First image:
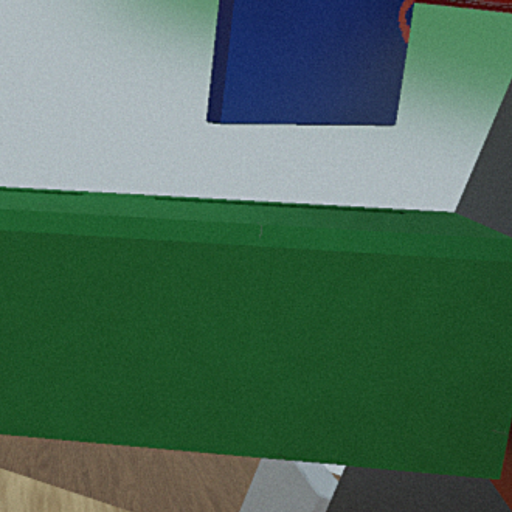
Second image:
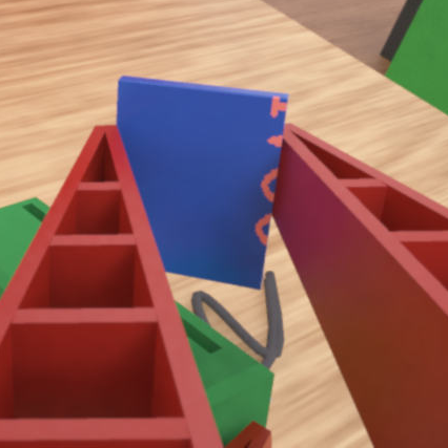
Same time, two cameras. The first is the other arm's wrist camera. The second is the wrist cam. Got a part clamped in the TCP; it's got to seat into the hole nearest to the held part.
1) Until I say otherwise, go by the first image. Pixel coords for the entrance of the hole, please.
[277, 205]

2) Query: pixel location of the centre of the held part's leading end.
[304, 124]

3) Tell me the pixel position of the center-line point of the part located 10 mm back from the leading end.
[317, 21]

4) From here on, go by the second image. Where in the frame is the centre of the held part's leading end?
[184, 273]

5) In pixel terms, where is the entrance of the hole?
[164, 311]

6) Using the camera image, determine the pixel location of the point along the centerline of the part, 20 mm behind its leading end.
[194, 161]

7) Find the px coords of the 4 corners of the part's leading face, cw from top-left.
[114, 256], [261, 283], [260, 291], [110, 262]

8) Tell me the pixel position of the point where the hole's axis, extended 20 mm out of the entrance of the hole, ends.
[172, 206]

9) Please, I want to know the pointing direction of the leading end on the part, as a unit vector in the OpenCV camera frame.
[0.02, 0.89, 0.46]

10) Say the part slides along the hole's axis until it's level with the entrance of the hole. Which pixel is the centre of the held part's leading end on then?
[180, 313]

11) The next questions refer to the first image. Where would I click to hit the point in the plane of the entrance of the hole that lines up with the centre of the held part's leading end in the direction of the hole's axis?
[293, 204]

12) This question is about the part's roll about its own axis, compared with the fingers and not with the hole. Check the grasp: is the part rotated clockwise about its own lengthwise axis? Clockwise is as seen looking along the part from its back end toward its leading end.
yes

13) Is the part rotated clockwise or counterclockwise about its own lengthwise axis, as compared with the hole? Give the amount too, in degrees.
37 degrees counterclockwise

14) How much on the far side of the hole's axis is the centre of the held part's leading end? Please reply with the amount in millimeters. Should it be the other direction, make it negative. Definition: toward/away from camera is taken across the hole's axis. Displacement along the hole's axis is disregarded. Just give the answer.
2.1

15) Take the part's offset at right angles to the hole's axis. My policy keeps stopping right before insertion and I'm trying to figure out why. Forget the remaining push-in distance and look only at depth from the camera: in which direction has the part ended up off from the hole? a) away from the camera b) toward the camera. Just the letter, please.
a
